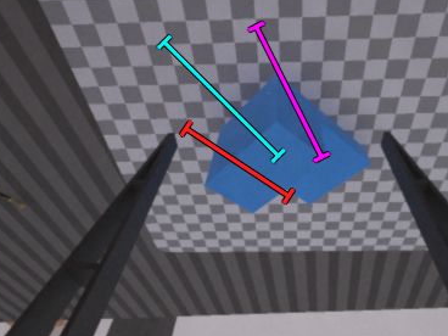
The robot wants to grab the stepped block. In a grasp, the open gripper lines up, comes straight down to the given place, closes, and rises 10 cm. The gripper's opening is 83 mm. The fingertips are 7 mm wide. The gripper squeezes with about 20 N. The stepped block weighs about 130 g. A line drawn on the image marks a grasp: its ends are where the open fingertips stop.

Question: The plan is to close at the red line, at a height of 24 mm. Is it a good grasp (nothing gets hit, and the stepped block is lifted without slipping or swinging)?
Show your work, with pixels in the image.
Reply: Open fingertips: (186, 128) and (288, 196)
Way in: clear.
The fingers overlap it by 27 mm from their tips.
Width at the pads: 33 mm
Once gripped, the pads press on it head-on.
Weight: about 130 g
Center of mass: (282, 148), 29 mm horizontally from the middle of where it's gripped
The pads can hold that.
Answer: Yes.
